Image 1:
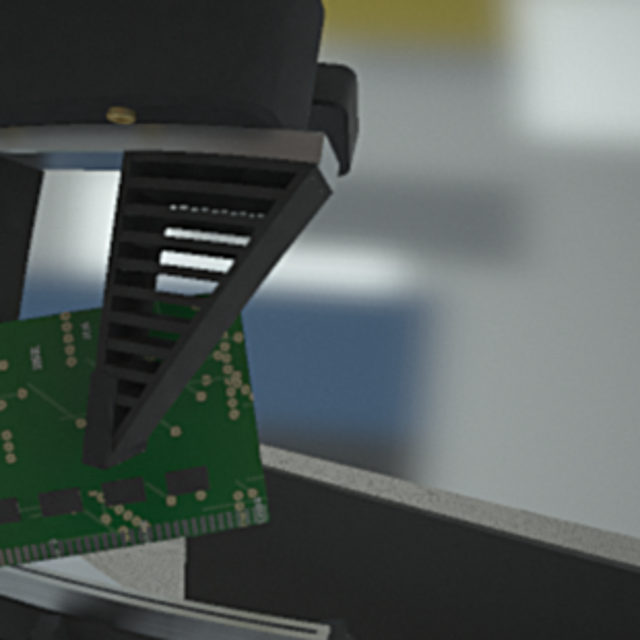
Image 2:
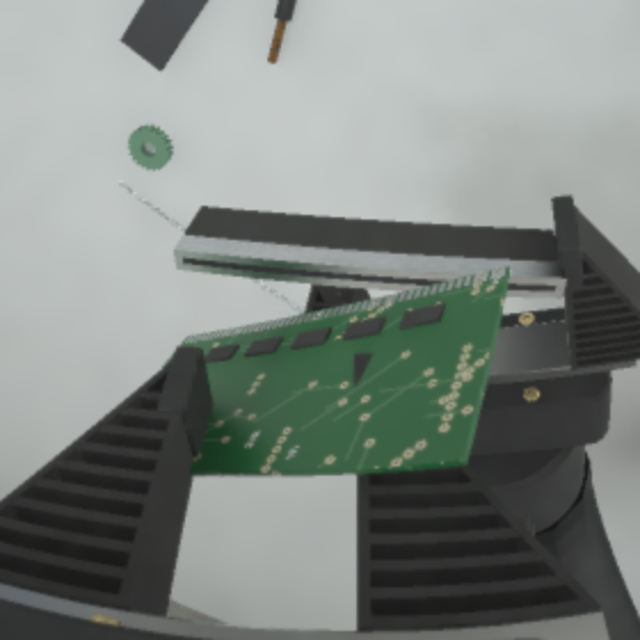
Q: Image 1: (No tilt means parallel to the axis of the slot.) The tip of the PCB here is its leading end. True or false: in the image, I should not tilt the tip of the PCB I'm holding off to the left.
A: False
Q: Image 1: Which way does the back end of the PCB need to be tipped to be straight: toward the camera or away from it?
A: The back end needs to be tipped toward the camera.
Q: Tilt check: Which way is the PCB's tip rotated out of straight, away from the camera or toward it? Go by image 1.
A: The tip is rotated 7° toward the camera.
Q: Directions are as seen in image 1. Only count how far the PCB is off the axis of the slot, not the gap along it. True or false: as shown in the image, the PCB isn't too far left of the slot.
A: False
